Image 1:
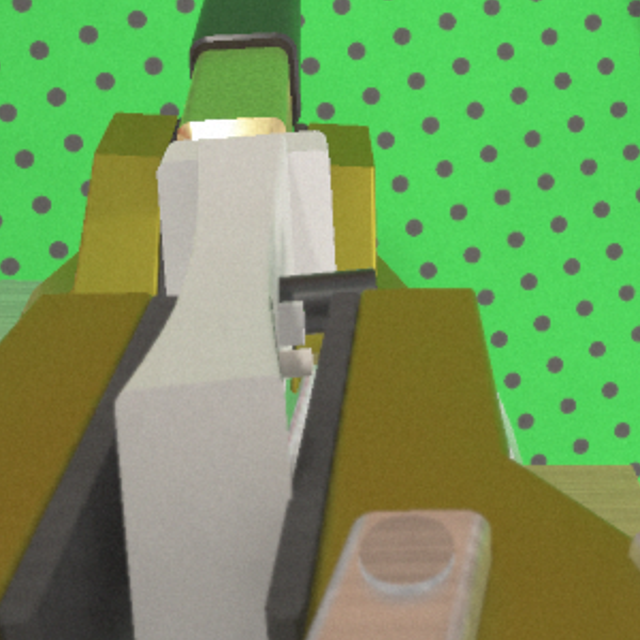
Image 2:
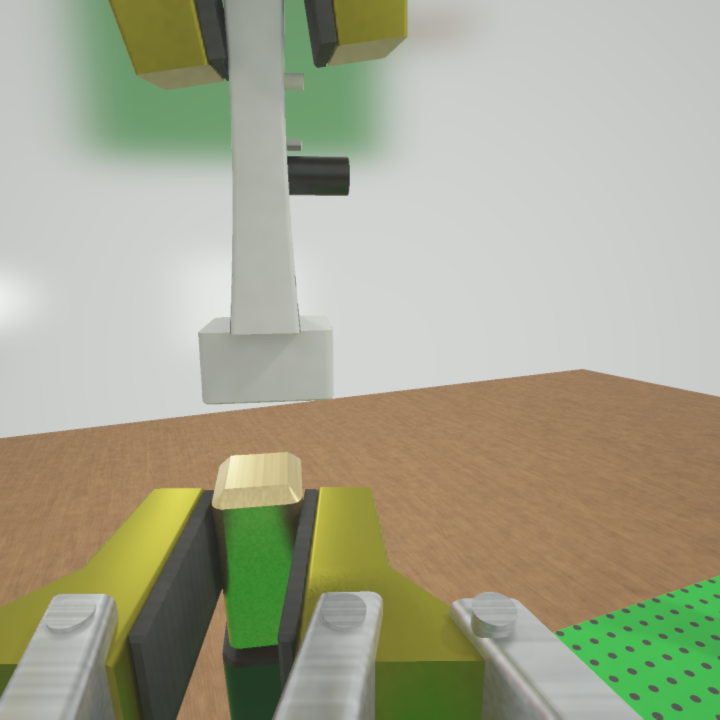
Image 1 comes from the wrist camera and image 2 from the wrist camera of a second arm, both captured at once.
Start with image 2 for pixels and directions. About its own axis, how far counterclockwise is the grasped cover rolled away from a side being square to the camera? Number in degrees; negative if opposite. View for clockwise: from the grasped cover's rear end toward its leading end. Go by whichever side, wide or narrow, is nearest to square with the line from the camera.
-2.6

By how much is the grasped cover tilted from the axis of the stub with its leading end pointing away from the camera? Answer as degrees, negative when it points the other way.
-9.8

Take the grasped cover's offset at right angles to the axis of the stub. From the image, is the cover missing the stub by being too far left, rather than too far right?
No

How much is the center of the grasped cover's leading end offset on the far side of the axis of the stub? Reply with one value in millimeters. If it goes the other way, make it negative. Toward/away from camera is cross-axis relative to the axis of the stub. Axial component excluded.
1.2

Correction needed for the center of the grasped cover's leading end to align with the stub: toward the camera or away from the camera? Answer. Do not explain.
toward

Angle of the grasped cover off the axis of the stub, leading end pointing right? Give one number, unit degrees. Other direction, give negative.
-1.9

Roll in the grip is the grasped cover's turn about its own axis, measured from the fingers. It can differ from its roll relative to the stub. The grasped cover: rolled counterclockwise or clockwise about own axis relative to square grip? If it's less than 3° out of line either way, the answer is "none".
none
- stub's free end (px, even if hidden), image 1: (234,175)
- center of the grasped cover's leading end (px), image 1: (251,210)
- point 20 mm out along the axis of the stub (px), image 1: (223,256)
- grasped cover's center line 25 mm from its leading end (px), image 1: (243,292)
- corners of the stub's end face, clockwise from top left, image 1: (192,143), (269,137), (274,206), (198,212)
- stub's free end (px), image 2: (258,469)
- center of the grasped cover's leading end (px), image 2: (271,386)
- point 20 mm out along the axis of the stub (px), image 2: (247,344)
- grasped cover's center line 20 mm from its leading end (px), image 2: (265,246)
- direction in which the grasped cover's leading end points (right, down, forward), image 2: [0.01, 0.98, 0.20]
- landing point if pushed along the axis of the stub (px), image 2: (276,462)
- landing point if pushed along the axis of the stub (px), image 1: (256,162)
